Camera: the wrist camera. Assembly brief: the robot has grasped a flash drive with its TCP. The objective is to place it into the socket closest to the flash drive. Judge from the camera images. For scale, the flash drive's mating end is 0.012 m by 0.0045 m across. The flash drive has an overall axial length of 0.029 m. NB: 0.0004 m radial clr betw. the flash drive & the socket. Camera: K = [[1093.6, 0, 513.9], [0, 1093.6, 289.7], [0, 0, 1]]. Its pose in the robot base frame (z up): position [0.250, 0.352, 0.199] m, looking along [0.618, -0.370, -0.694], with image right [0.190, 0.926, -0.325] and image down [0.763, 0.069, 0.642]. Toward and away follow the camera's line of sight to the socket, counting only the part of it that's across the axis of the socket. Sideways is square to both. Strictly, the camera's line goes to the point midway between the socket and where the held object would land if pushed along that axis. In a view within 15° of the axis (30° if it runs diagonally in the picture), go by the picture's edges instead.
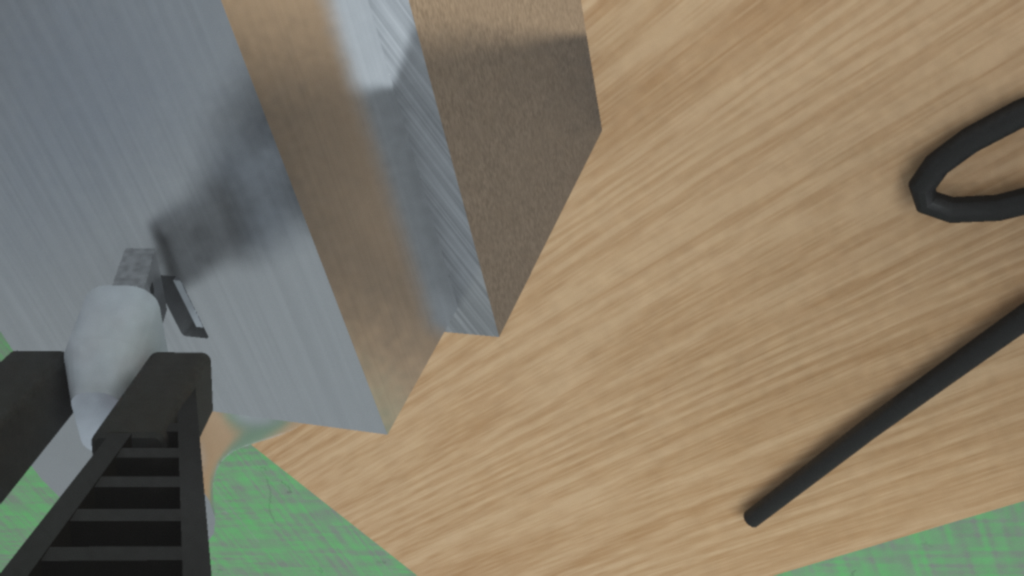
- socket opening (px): (180, 307)
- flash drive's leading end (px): (146, 279)
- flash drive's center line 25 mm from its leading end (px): (108, 399)
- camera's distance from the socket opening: 17.7 cm
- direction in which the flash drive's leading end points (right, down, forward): [-0.06, -0.64, 0.77]
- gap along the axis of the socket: 2.6 mm
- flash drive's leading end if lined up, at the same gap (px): (171, 318)
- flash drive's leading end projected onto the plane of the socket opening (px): (156, 268)

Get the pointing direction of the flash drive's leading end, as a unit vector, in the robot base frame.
[-0.03, -0.38, -0.92]

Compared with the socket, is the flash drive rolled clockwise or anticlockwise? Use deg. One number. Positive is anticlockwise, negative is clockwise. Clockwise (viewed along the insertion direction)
-15

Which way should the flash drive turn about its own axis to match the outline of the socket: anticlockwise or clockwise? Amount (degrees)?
anticlockwise, 15°

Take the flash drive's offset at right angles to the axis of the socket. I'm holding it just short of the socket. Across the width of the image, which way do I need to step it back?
To the right.

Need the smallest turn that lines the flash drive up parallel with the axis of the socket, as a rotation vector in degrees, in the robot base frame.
[22, -1, 0]

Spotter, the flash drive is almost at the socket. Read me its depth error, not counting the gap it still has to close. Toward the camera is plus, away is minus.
+4.1 mm

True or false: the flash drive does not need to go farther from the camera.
False

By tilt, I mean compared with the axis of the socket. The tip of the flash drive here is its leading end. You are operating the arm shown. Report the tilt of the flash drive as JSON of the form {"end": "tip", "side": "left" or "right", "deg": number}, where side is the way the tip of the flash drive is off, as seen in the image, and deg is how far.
{"end": "tip", "side": "left", "deg": 15}

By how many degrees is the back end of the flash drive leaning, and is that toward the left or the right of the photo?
15°, toward the right.

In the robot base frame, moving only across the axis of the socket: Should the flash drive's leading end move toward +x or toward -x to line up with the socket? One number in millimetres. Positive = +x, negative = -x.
7.6

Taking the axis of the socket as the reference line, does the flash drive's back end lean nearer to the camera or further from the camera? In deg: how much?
nearer, 17°
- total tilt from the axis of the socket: 22°
